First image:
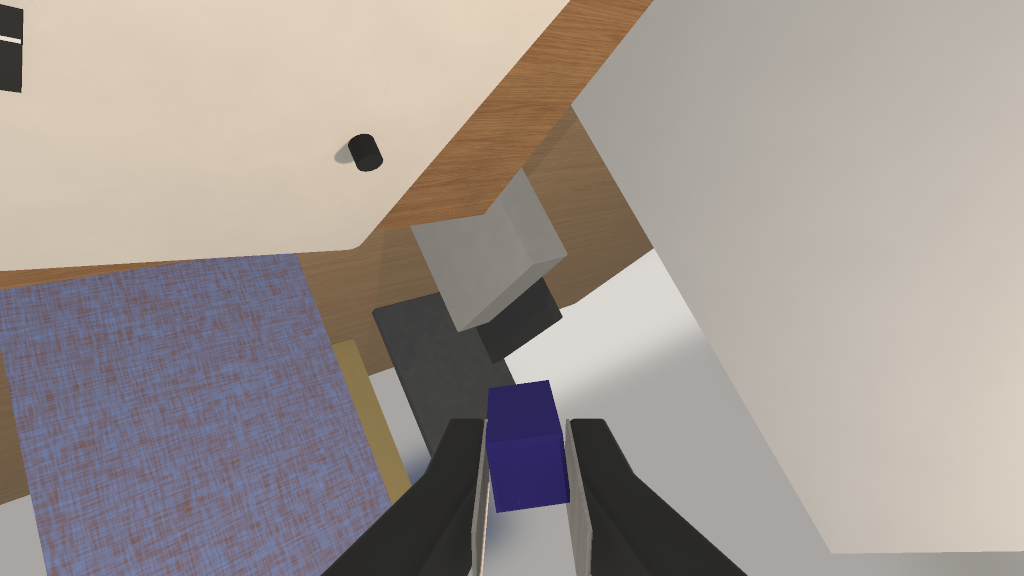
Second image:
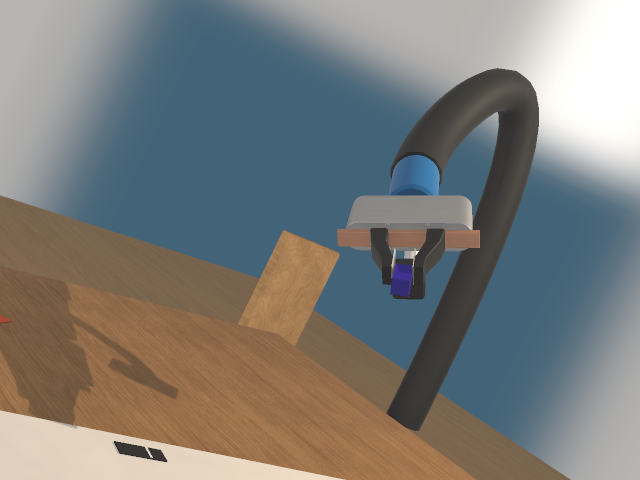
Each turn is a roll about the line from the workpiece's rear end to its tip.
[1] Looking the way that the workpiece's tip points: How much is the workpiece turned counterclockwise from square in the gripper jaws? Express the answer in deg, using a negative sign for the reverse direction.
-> 8
